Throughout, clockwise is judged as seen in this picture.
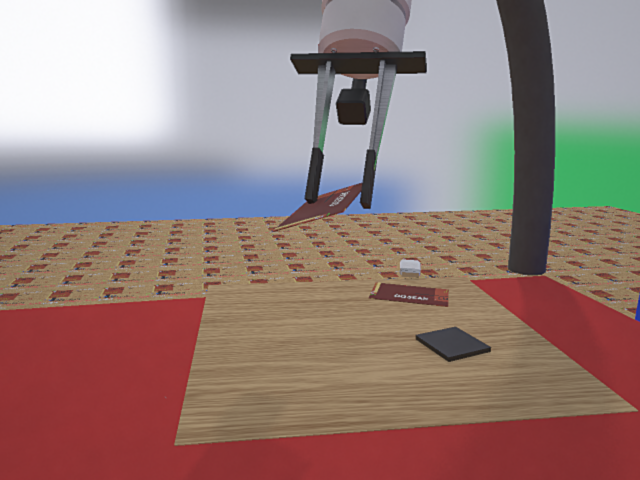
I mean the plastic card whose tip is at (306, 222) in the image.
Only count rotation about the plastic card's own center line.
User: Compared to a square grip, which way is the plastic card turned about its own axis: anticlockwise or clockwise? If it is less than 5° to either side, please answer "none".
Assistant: anticlockwise

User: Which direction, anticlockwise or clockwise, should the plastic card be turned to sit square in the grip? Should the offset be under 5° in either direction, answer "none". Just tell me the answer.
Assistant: clockwise
